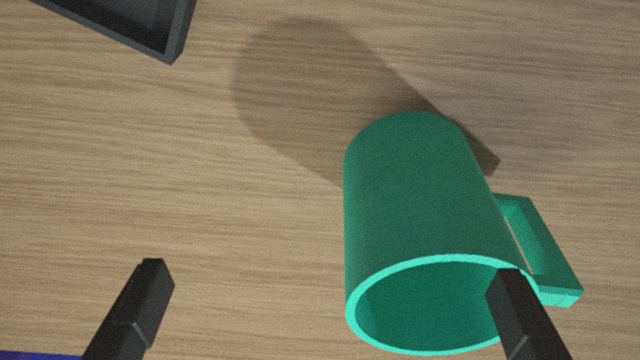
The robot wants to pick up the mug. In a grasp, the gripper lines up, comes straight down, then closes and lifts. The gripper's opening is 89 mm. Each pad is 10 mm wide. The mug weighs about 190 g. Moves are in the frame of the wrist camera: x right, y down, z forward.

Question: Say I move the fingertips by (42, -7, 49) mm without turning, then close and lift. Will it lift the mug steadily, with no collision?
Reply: Yes.

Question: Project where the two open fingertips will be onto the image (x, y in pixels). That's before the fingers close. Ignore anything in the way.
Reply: (319, 224) and (536, 229)

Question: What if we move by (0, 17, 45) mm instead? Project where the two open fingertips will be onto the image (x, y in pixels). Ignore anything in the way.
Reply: (216, 285) and (437, 291)

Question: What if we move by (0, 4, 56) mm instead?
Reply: (223, 249) and (429, 254)

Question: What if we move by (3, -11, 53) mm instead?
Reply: (227, 214) and (438, 219)

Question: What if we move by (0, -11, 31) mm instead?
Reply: (205, 221) and (450, 227)

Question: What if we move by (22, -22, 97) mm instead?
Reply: (283, 186) and (447, 190)

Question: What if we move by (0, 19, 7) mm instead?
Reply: (179, 330) and (479, 340)
